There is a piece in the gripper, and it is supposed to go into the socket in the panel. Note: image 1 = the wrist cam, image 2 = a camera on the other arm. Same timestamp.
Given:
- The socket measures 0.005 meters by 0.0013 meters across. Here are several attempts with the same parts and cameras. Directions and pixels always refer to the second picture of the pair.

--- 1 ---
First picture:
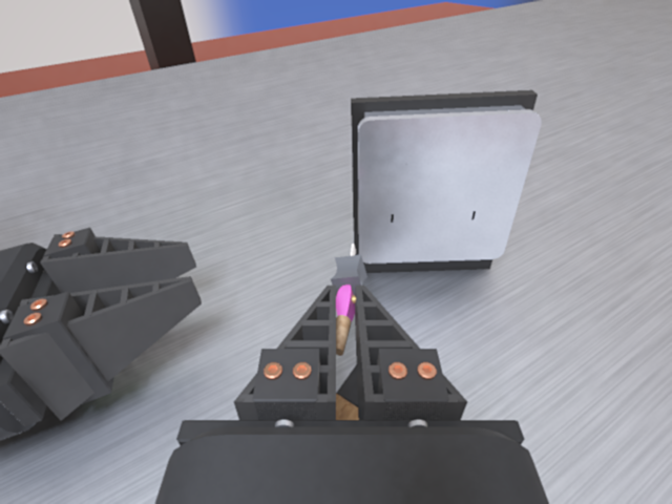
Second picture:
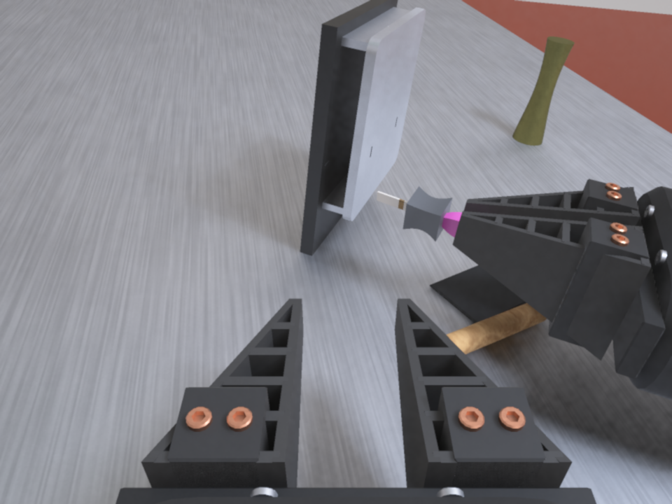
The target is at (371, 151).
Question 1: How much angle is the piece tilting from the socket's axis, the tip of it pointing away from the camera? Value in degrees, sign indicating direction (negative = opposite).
6.2

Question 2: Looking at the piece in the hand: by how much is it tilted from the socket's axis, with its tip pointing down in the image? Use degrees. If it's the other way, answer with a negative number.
-3.3

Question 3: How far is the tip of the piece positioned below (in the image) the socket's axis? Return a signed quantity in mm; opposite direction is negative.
16.3
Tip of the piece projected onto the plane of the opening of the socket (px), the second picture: (353, 188)
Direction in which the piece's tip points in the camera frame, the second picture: [-0.88, -0.36, 0.32]

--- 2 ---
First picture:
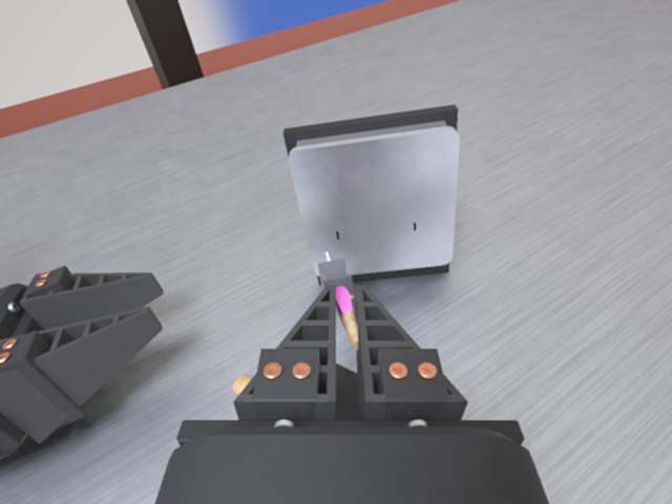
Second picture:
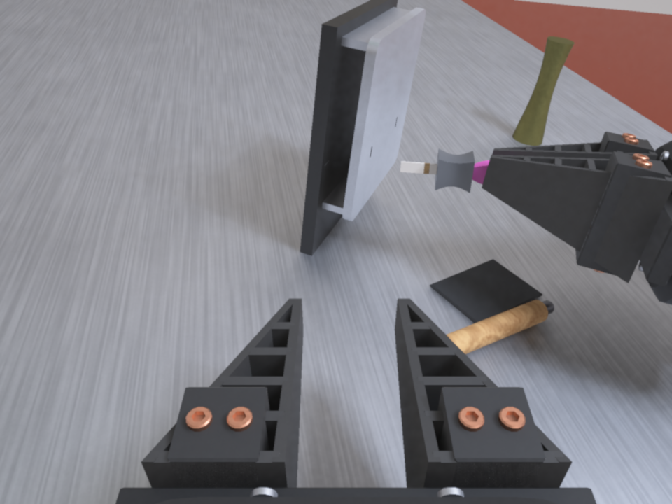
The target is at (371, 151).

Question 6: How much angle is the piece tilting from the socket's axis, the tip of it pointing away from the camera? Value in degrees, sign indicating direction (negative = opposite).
-8.6

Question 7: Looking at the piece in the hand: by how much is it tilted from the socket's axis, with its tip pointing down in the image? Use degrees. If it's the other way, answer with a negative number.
11.0

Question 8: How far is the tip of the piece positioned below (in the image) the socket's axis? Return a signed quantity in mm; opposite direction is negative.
2.6
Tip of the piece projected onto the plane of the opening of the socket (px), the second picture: (367, 157)
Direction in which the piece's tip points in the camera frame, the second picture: [-0.99, -0.09, 0.12]

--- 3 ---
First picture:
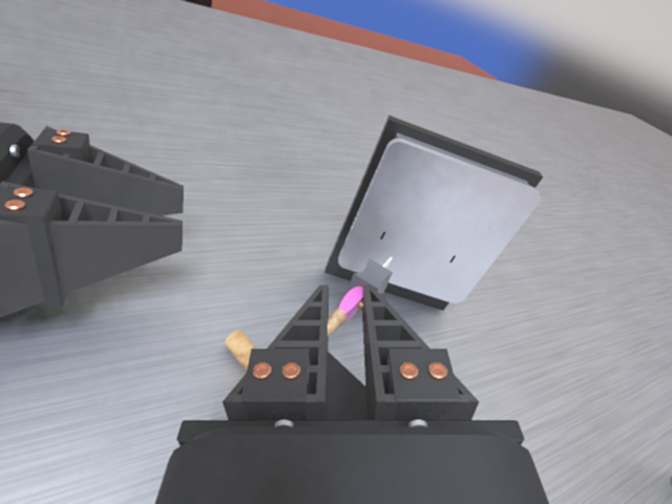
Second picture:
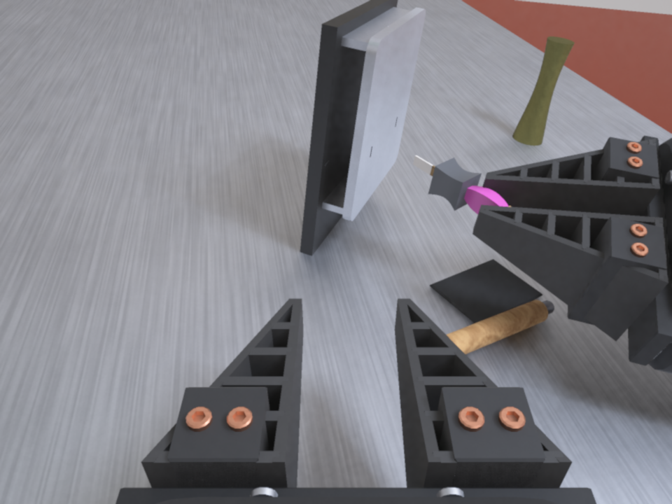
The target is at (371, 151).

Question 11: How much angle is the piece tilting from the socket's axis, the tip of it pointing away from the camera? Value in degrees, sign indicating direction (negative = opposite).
22.7

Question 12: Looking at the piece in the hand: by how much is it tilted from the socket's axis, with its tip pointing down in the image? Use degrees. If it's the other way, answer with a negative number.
-13.6

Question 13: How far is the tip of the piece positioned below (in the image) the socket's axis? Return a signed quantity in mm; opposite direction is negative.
-1.5
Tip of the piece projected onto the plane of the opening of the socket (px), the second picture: (373, 148)
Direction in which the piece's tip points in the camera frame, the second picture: [-0.67, -0.53, 0.52]

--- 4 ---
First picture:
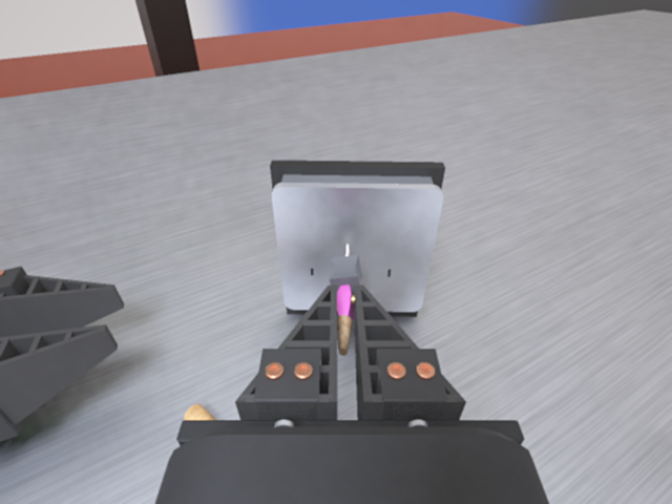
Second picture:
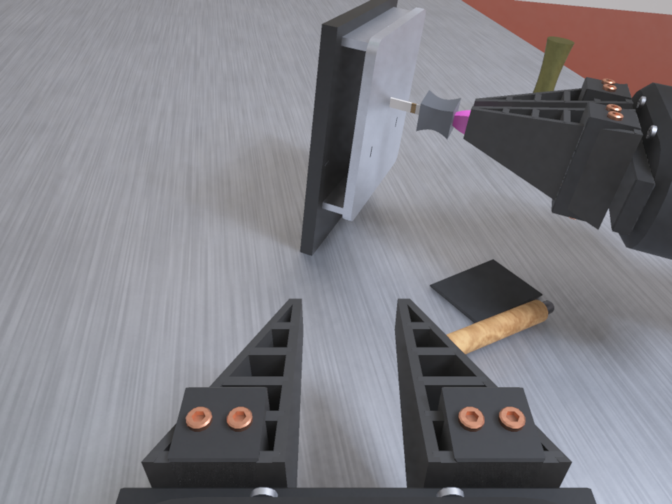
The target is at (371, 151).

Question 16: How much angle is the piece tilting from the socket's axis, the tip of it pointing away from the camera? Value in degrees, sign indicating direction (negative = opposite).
1.5

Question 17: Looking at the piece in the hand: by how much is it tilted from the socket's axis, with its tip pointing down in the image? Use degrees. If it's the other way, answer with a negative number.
-0.7

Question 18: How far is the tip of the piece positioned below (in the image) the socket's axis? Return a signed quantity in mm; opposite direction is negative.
-21.7
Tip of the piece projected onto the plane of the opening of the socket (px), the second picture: (389, 102)
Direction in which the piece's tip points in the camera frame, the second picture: [-0.92, -0.31, 0.25]

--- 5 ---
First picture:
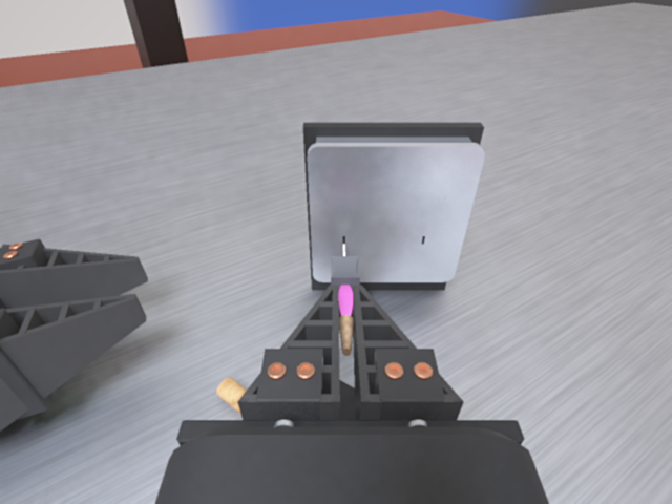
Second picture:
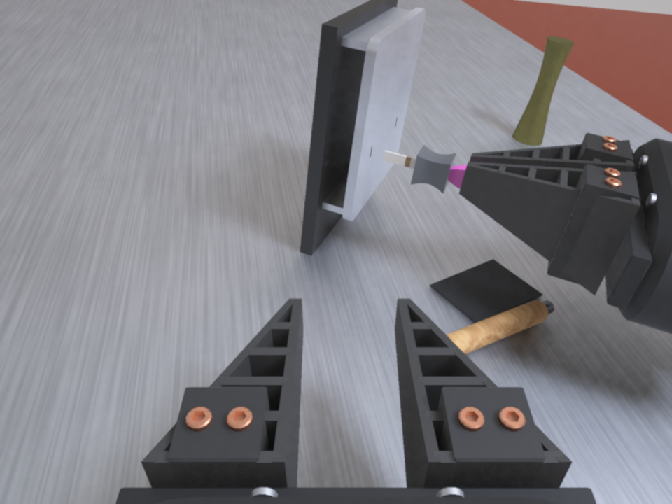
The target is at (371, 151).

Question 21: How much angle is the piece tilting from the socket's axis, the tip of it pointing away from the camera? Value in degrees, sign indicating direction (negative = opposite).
0.0

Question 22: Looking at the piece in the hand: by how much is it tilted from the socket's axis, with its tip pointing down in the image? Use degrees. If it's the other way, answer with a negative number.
0.0

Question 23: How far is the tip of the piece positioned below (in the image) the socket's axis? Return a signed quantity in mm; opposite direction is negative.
0.0
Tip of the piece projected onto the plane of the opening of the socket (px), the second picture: (371, 151)
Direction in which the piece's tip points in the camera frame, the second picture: [-0.93, -0.30, 0.23]
